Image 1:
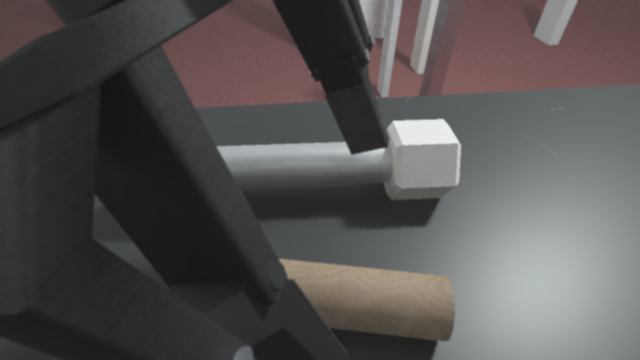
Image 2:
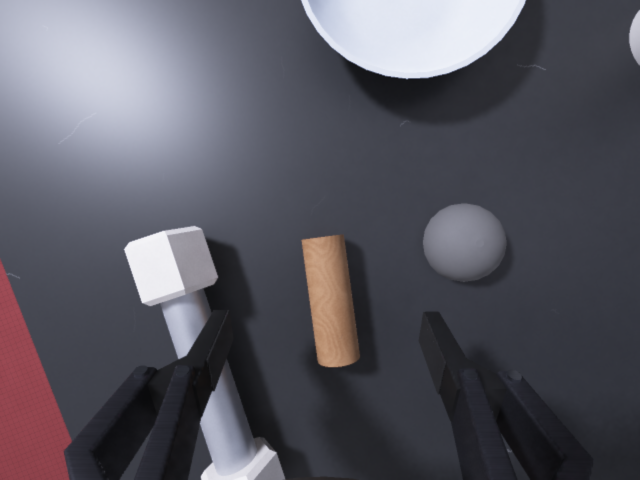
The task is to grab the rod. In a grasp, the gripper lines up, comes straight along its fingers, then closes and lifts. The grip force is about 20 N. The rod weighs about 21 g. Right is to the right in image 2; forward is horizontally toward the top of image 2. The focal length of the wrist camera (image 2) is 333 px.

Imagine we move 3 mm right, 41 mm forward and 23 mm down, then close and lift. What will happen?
The fingers miss it, and close on air.
